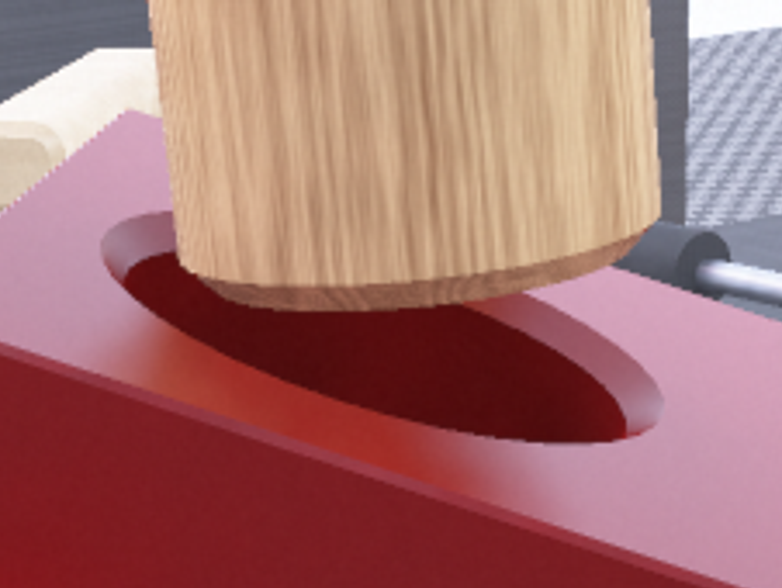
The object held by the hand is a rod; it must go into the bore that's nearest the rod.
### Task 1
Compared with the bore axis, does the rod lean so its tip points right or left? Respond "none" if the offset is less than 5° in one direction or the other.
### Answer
Right
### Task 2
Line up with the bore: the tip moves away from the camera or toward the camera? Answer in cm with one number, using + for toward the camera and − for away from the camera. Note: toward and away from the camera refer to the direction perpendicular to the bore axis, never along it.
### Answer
-0.28
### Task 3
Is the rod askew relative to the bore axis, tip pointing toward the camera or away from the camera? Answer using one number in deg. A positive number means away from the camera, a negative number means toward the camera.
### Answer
-3
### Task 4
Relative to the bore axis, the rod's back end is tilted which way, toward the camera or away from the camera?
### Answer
Away
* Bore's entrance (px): (385, 321)
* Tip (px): (421, 262)
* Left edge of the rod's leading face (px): (215, 280)
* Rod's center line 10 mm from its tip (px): (407, 103)
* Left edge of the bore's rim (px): (133, 244)
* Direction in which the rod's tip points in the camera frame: [0.10, 0.90, 0.42]
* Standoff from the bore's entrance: 0.52 cm
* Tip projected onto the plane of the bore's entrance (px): (399, 338)
